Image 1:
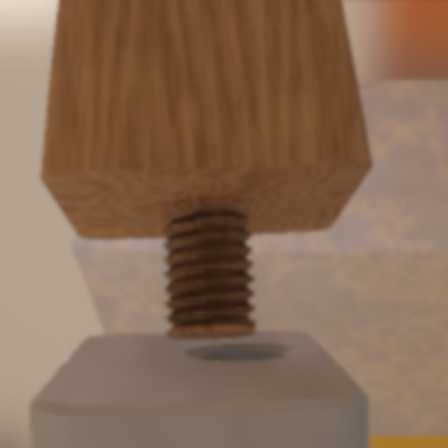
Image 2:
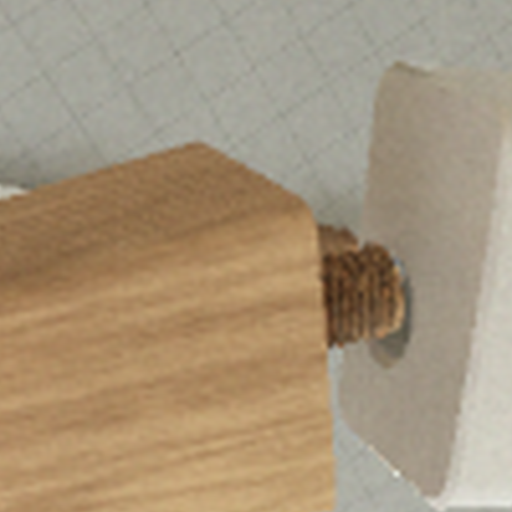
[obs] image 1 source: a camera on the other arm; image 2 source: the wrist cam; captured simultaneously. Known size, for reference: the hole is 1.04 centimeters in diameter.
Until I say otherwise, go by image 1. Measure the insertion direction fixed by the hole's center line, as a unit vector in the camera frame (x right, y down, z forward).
[0.02, 0.99, -0.15]
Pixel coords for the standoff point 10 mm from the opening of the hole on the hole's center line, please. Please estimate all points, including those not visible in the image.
(238, 262)
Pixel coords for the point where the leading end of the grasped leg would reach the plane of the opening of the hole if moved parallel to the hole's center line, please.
(212, 357)
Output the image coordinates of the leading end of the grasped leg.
(211, 336)
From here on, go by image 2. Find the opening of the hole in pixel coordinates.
(386, 310)
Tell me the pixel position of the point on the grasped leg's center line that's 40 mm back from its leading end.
(26, 373)
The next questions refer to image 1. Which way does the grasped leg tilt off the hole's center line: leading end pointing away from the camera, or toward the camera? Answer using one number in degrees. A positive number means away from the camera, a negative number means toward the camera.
-13
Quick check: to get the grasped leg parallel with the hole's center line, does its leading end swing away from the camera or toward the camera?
Away
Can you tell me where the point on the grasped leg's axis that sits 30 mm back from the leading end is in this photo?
(200, 74)
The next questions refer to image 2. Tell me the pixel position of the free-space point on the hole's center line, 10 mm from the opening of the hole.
(304, 309)
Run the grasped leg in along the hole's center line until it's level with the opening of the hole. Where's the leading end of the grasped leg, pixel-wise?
(404, 287)
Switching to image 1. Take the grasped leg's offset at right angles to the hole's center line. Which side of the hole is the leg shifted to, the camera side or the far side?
The camera side, 3.6 mm.
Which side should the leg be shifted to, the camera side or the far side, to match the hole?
The far side, 3.6 mm.
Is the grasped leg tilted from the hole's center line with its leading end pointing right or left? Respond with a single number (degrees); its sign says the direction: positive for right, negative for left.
1
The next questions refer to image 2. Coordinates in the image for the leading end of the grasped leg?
(385, 287)
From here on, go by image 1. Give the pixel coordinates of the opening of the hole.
(240, 351)
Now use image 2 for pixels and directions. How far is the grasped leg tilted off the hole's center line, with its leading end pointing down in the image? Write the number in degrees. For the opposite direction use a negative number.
-13
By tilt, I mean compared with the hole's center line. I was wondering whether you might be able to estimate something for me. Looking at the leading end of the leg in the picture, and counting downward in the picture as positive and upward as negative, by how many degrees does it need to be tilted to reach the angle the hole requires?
+13°
